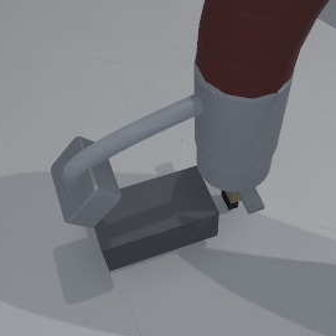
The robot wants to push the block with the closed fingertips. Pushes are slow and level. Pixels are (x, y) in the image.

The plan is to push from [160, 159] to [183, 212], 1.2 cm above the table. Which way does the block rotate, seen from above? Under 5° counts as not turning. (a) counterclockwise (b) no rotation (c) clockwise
c
